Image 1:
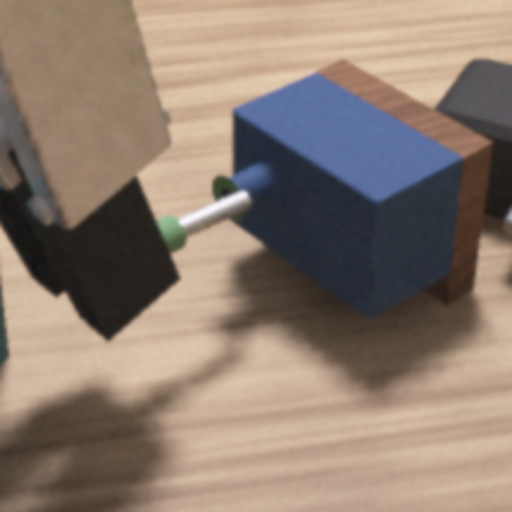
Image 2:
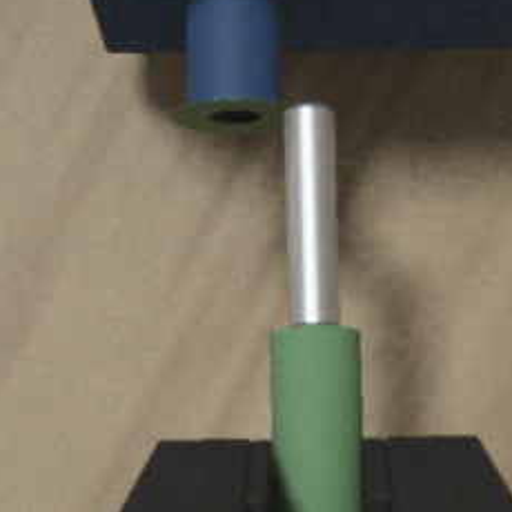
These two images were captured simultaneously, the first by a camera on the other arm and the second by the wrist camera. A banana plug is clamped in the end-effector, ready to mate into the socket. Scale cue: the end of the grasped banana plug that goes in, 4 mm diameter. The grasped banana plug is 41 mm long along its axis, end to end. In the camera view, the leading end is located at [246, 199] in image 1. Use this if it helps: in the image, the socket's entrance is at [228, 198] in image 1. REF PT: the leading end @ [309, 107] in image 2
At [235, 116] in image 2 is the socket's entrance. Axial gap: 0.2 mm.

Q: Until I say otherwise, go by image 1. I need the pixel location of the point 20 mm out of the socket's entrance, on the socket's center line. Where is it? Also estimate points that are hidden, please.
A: [148, 236]
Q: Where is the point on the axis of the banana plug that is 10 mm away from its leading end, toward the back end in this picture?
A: [207, 217]
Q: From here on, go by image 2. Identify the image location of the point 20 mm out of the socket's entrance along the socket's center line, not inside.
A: [239, 365]
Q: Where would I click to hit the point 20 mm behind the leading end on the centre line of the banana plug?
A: [315, 359]
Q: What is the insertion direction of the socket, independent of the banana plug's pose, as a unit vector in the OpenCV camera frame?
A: [-0.02, -1.00, 0.06]
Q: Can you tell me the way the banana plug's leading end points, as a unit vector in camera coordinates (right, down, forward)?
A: [-0.03, -0.99, 0.10]
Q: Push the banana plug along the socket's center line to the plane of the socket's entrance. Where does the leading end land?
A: [309, 105]
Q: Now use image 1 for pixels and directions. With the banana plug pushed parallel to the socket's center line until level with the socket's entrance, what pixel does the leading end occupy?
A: [247, 199]
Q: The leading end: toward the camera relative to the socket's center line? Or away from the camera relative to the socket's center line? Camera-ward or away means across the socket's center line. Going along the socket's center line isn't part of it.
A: Toward
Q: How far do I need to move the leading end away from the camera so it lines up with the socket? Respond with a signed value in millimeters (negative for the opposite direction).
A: +6
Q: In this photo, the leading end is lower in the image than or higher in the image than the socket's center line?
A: Lower
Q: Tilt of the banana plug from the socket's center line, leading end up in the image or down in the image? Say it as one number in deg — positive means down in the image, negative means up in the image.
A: +1
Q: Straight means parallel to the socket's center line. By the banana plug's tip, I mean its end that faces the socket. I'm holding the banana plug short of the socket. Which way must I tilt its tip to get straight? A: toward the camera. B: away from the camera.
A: A
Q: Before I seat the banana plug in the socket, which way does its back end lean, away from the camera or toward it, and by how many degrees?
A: Toward the camera, by 2 degrees.
